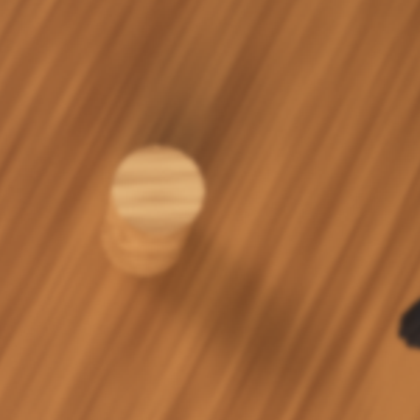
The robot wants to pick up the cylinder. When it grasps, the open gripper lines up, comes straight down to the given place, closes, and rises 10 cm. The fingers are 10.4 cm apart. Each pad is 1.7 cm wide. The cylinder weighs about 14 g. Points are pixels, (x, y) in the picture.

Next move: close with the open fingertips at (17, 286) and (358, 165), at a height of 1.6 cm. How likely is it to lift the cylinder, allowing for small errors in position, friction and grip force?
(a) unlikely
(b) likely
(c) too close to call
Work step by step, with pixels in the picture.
Way in: clear.
The fingers overlap it by 3.2 cm from their tips.
Width at the pads: 2.3 cm
Once gripped, the pads press on it head-on.
Weight: about 14 g
Center of mass: (150, 213), 0.6 cm horizontally from the middle of where it's gripped
The pads can hold that.
Answer: b
